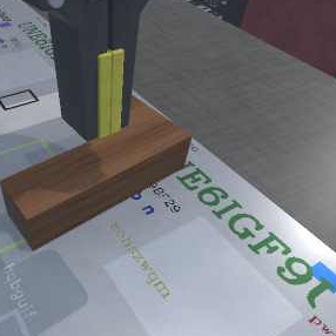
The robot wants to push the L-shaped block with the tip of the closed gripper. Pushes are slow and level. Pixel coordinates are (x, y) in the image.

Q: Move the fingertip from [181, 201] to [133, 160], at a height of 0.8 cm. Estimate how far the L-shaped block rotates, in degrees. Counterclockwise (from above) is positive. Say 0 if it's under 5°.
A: 24
